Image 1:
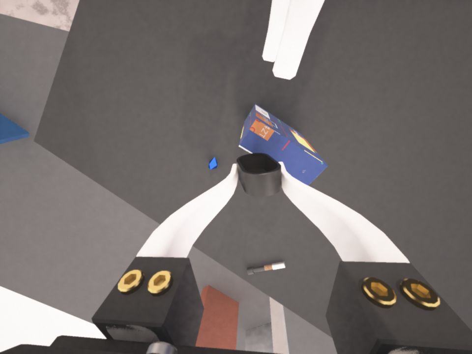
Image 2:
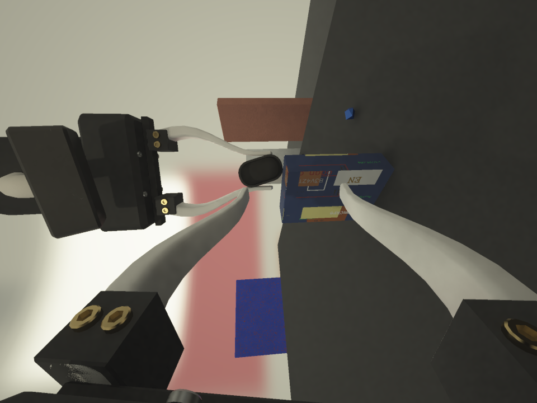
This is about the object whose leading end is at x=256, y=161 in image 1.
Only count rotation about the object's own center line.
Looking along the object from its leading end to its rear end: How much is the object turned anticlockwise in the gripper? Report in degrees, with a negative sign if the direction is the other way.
16
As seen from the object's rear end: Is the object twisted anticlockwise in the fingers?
No
